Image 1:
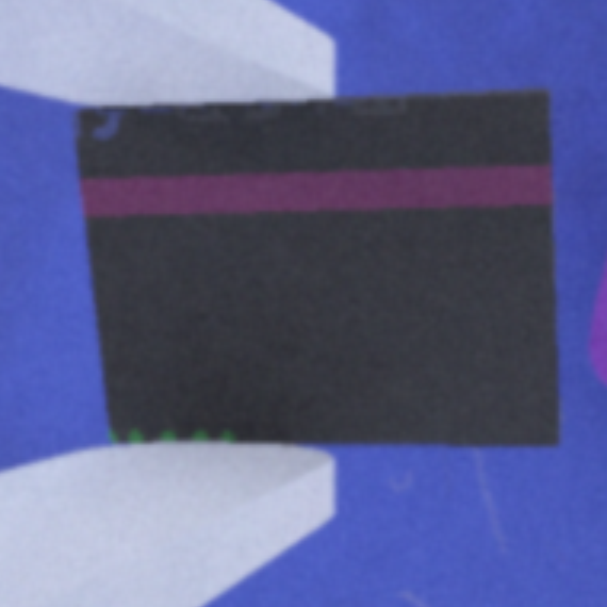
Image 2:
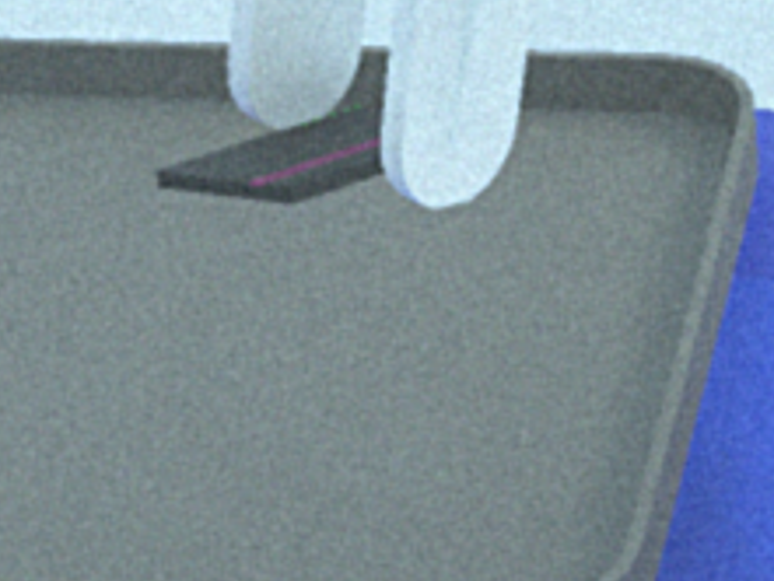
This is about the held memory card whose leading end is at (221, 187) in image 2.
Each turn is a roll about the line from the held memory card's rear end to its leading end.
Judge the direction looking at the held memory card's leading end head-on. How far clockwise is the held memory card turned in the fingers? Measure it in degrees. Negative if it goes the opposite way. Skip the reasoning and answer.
-16

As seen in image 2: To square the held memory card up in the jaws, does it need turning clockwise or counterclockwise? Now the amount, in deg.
clockwise, 16 deg
